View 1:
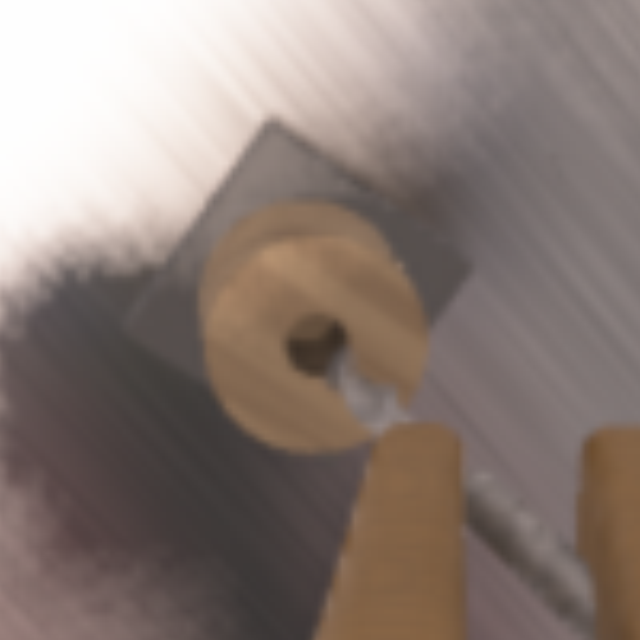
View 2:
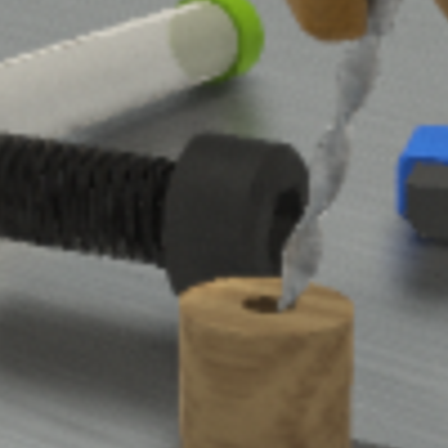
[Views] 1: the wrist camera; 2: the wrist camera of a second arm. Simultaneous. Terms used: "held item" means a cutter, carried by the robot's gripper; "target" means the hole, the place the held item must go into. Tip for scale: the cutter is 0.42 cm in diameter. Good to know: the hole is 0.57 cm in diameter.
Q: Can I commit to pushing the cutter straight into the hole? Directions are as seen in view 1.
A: No. Swing the cutter's tail end 14 deg left and 6 deg up in the image, pivoting on its leading end. Move the cutter 1.8 mm left and 1.9 mm up in the image. Then push it straight in.
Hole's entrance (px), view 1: (317, 345)
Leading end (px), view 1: (338, 367)
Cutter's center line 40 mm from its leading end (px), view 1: (522, 541)
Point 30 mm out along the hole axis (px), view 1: (349, 437)
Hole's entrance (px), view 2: (267, 304)
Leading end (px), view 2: (286, 306)
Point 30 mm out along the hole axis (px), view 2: (269, 24)
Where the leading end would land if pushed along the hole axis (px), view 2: (286, 310)
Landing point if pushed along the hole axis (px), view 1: (338, 365)

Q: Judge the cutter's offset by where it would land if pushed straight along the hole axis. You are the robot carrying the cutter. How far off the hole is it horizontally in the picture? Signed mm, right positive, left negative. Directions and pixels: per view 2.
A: +2.1 mm

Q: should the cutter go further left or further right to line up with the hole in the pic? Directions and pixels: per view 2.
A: further left

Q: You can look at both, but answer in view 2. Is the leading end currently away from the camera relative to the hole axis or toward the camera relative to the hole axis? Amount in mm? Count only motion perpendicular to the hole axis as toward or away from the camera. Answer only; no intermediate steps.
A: Toward, 1.5 mm

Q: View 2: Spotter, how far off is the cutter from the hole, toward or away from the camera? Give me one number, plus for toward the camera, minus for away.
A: +1.5 mm
